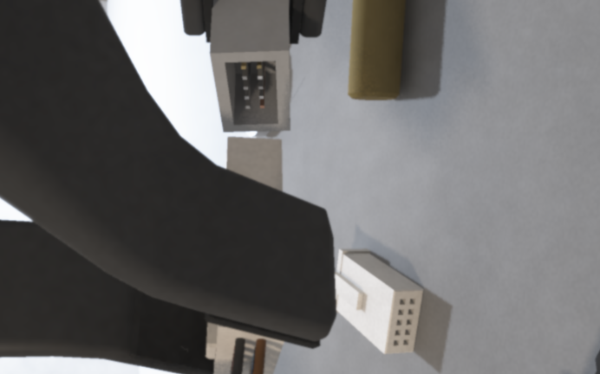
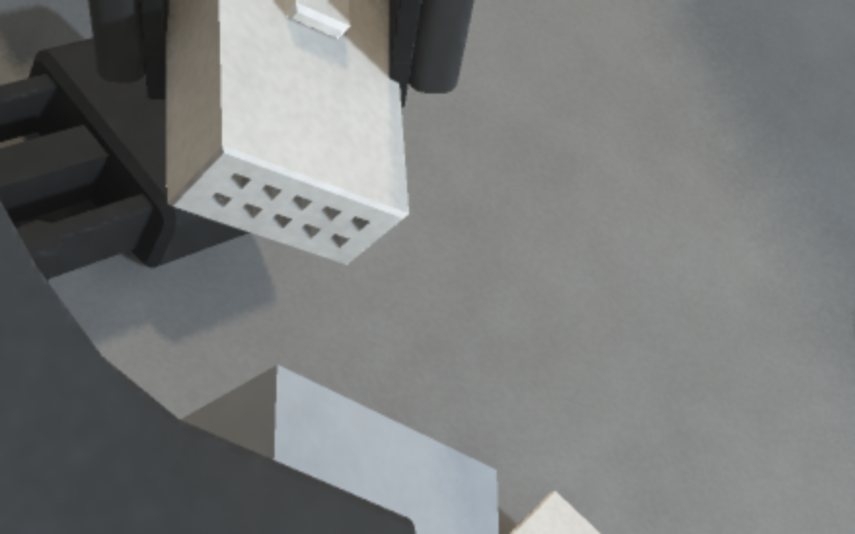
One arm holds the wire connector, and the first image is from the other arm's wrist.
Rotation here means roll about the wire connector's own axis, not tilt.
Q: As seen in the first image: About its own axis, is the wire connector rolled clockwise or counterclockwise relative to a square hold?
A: Counterclockwise

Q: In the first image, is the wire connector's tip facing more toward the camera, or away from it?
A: Away
